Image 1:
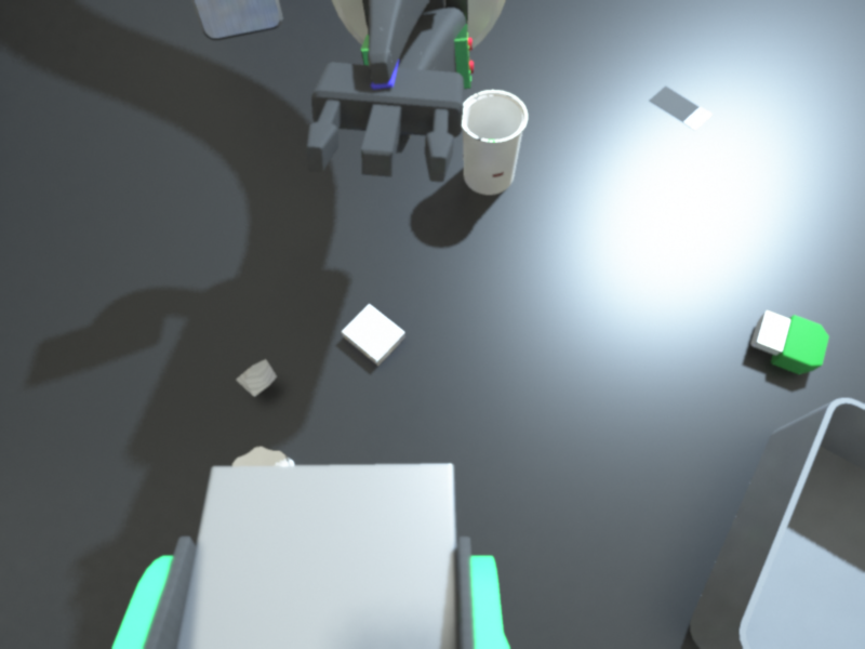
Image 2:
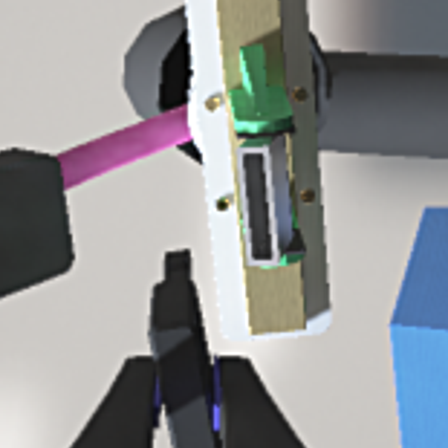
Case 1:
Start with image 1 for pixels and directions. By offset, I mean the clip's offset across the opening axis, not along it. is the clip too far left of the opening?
no

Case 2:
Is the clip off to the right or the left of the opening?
It's off to the right.

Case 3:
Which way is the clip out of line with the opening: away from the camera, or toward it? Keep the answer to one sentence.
It is out of line toward the camera.

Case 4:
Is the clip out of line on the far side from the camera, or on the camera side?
On the camera side, 4.1 mm.

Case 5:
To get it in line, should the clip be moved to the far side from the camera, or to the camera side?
To the far side from the camera, 4.1 mm.

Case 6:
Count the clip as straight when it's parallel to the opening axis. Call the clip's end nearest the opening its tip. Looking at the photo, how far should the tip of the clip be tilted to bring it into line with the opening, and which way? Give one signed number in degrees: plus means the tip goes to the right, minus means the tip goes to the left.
5°

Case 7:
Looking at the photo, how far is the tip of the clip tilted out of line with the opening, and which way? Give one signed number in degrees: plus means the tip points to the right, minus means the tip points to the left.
-5°

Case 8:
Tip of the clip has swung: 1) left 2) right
1

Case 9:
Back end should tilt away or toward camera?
toward

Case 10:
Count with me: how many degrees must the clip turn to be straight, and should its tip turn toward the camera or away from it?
14 degrees, away from the camera.
